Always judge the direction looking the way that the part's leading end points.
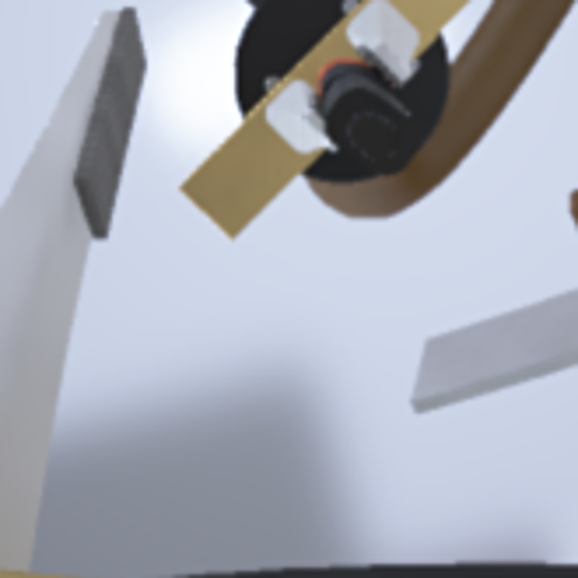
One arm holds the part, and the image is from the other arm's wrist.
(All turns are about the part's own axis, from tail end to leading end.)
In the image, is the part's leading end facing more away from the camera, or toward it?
Toward
